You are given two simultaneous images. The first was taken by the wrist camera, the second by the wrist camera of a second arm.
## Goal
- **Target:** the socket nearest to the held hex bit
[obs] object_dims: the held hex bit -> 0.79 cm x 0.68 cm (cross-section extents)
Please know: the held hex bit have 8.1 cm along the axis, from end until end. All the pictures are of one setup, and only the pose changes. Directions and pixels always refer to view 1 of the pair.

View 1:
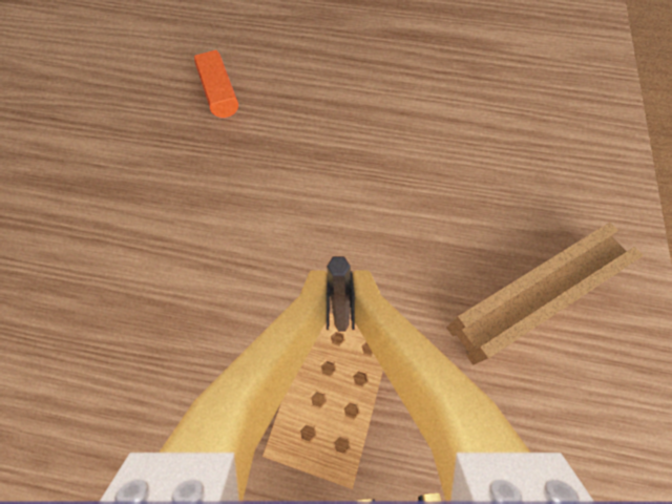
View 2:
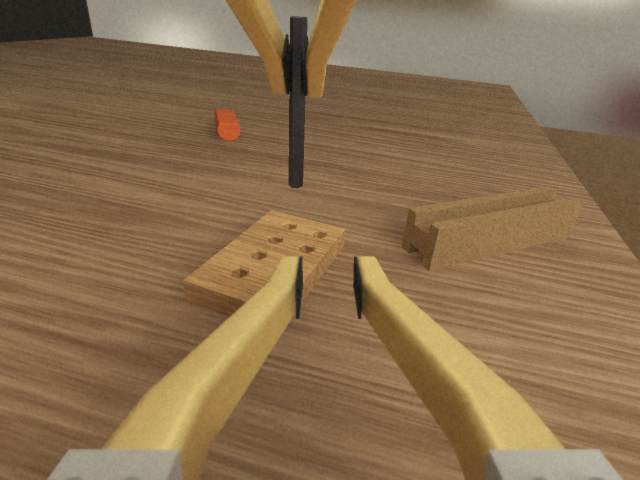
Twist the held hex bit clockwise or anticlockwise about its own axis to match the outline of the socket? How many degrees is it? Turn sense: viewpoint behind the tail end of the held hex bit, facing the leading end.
17° clockwise

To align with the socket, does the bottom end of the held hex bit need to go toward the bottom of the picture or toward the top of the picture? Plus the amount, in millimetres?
1.6 mm down

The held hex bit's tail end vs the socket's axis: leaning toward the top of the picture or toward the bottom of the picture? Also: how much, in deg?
0°

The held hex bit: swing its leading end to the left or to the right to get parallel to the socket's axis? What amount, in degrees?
1° left

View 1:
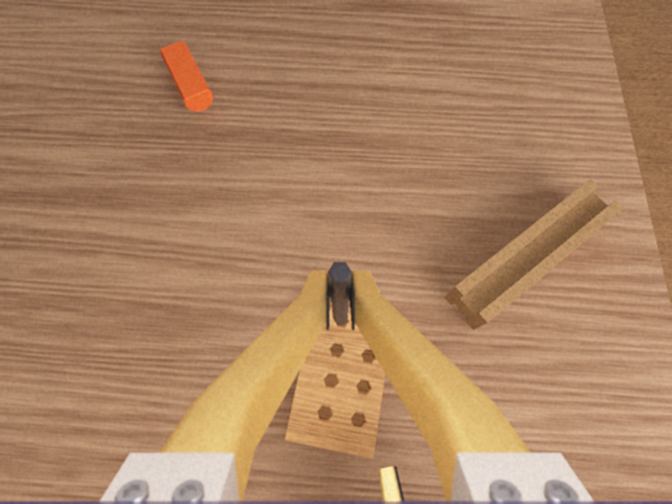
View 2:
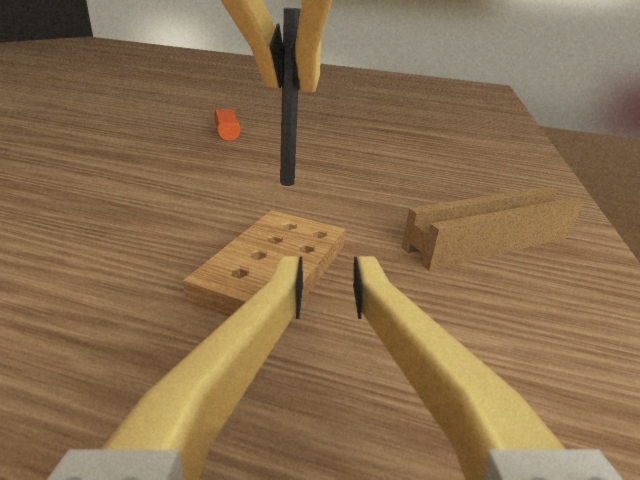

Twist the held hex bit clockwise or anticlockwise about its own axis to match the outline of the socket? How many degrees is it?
11° clockwise

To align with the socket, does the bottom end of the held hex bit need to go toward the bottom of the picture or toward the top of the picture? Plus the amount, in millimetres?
4.1 mm up

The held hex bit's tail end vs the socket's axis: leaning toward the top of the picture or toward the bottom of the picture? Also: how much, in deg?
0°

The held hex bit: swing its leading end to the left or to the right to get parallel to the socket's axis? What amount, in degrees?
0°

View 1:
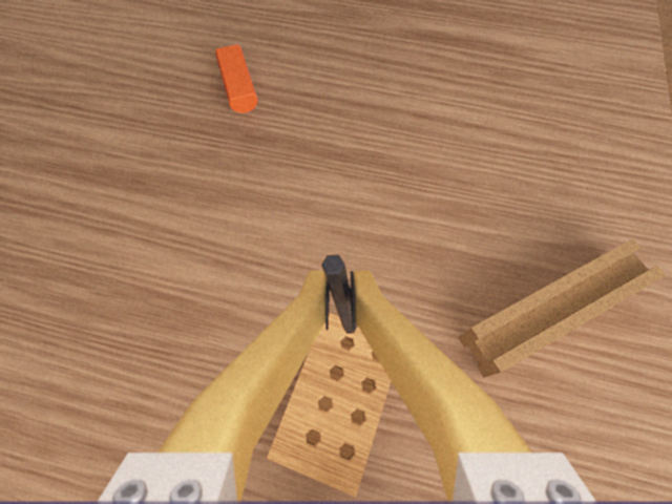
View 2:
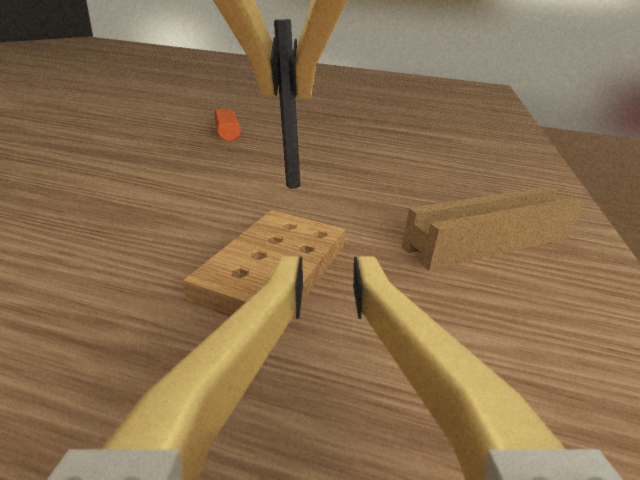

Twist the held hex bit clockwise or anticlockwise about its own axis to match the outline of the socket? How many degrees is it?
21° clockwise

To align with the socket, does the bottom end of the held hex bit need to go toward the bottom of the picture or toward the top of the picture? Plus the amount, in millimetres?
3.5 mm down

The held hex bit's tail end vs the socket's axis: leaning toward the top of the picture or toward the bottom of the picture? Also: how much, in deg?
2° up

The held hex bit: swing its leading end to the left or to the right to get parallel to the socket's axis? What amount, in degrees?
6° left

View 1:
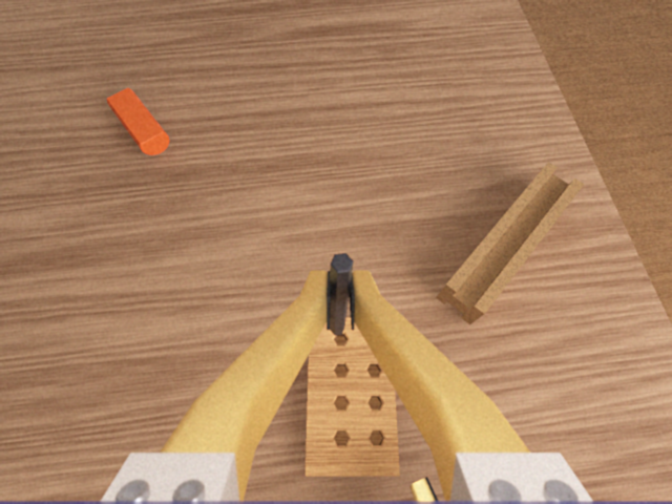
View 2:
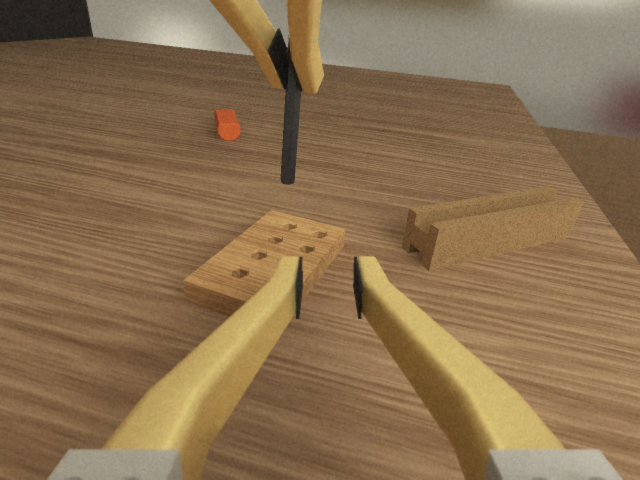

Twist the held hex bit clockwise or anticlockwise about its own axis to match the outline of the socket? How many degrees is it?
9° clockwise

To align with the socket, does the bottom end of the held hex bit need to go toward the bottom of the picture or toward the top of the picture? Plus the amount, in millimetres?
0.1 mm up

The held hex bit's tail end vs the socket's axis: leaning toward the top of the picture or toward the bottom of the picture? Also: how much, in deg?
2° up

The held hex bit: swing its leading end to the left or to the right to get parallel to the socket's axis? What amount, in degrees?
1° right

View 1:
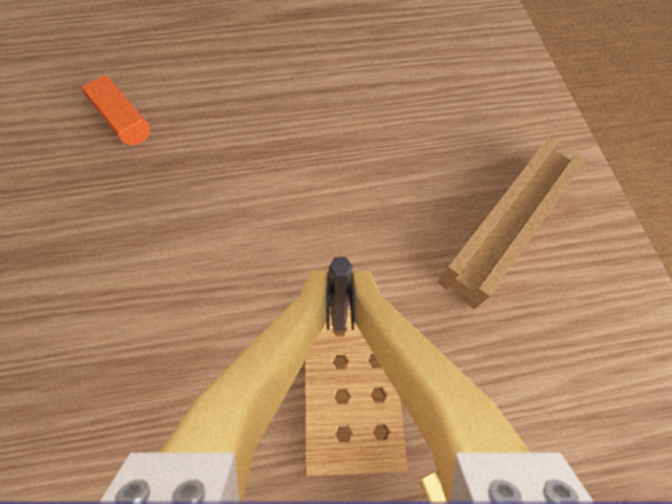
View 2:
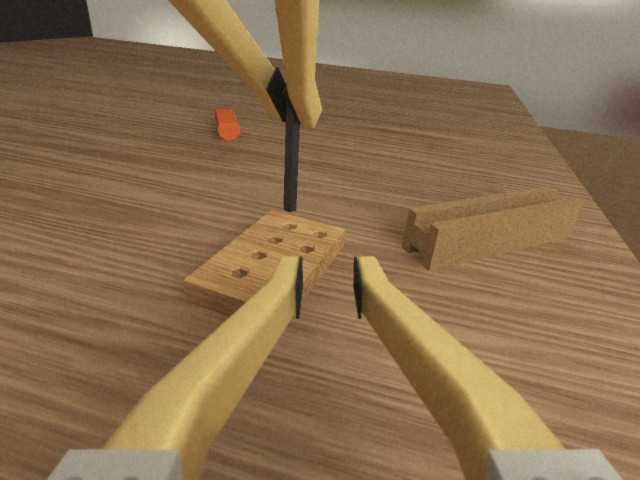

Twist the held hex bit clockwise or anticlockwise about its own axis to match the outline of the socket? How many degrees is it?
0°

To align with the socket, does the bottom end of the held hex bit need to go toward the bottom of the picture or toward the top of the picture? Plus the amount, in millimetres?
0.0 mm

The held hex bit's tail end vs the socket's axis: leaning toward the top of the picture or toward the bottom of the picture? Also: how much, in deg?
0°

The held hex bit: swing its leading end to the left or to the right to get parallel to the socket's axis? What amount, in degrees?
0°

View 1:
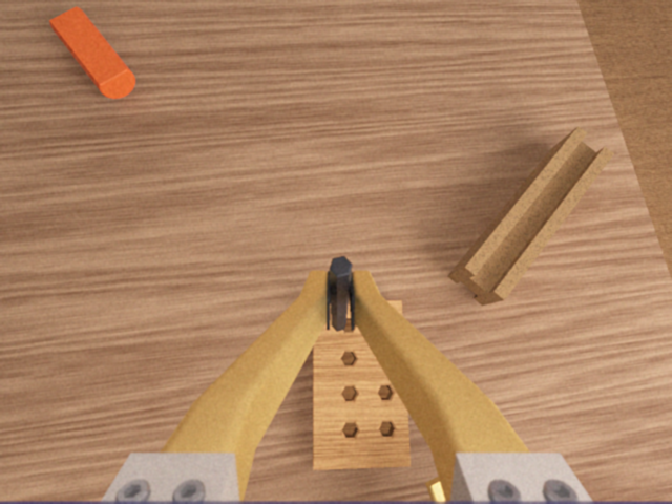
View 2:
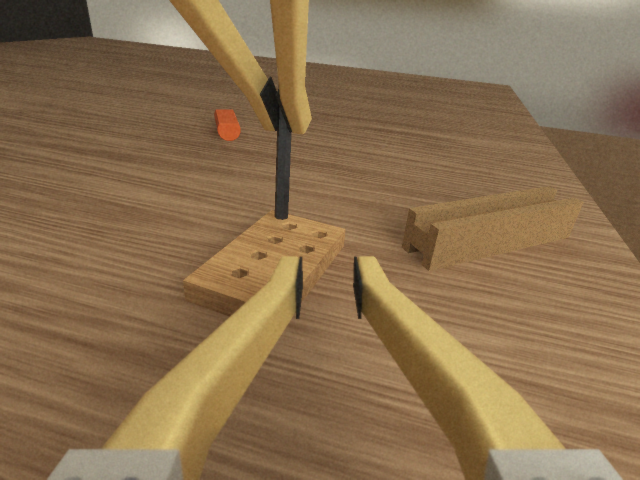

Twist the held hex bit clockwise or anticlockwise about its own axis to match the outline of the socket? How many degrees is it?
12° clockwise

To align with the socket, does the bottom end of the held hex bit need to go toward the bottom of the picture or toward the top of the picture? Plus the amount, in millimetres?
0.2 mm up

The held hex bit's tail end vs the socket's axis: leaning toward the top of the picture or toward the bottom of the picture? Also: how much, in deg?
10° up

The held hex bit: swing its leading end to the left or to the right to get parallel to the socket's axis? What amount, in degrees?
4° left
